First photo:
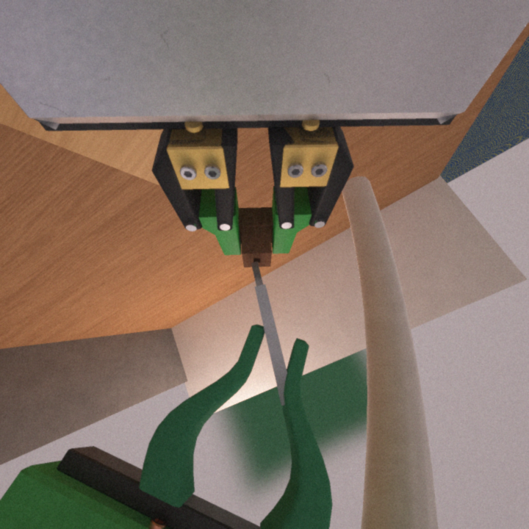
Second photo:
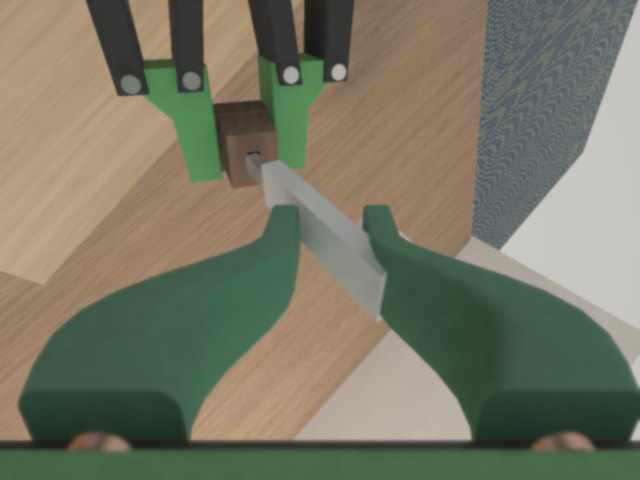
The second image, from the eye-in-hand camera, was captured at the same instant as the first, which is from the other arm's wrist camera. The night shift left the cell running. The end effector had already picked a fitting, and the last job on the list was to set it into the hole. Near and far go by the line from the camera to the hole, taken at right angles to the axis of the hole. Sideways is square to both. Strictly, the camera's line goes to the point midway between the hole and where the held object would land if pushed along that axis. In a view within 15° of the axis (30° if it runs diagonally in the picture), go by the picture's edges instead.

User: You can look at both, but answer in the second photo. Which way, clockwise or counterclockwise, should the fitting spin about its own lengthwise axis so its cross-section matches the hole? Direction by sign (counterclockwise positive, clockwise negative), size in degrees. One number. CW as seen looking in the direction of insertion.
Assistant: -2.9
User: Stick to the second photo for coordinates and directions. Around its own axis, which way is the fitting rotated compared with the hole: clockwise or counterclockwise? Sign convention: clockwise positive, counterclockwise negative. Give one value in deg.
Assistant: -2.9
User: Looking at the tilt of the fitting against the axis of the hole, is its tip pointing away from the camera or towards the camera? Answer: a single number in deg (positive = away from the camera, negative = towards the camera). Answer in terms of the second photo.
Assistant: -4.9
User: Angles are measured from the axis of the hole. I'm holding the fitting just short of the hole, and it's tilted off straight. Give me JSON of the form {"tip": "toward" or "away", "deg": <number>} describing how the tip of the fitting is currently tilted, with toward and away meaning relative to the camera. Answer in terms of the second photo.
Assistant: {"tip": "toward", "deg": 4.9}
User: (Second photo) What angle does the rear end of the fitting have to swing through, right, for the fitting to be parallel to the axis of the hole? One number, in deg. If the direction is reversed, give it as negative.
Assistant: -9.6
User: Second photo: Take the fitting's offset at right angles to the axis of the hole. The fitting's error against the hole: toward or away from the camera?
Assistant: Toward
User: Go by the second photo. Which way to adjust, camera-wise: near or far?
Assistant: Far.
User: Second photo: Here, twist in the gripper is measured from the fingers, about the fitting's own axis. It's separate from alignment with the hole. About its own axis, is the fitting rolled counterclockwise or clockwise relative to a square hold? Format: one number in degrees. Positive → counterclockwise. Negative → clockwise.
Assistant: 0.3
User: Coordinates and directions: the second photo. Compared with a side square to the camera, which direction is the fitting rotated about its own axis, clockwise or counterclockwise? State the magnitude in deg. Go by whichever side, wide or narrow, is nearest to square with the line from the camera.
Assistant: 34.9 degrees clockwise
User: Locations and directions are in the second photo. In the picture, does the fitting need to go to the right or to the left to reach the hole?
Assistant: It needs to go to the right.
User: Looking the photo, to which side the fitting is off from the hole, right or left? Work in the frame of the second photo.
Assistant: Left
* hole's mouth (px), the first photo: (257, 260)
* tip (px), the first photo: (254, 264)
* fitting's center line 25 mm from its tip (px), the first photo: (265, 311)
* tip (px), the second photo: (251, 162)
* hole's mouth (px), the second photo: (254, 160)
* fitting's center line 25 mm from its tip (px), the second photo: (291, 200)
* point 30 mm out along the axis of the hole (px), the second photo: (282, 209)
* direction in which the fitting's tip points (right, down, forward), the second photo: [-0.53, -0.50, 0.68]
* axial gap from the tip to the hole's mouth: 2.2 mm
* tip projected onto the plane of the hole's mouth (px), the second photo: (250, 159)
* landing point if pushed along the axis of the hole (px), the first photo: (254, 260)
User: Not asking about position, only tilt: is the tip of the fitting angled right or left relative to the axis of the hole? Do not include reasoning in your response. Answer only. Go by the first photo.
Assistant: left
